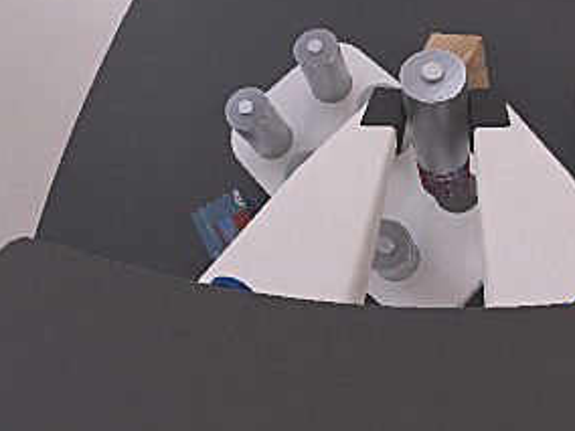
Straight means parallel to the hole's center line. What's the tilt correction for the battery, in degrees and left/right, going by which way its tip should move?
2° left
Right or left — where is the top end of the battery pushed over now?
It is pushed over to the left.
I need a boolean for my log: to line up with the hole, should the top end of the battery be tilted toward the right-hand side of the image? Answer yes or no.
yes
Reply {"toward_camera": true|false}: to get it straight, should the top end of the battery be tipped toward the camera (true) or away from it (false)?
{"toward_camera": true}
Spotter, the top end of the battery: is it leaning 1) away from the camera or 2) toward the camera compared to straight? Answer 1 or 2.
1
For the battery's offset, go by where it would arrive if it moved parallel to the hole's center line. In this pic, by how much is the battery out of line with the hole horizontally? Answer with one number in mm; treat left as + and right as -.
+3.4 mm
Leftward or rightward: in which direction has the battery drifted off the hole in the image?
Leftward
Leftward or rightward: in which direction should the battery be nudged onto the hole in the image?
Rightward
